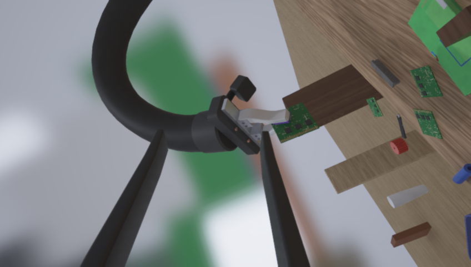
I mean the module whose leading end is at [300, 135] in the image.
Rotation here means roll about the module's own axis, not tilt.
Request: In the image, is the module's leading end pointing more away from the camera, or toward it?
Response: Toward
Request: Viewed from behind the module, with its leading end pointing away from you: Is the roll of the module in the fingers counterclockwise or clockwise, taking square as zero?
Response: Counterclockwise
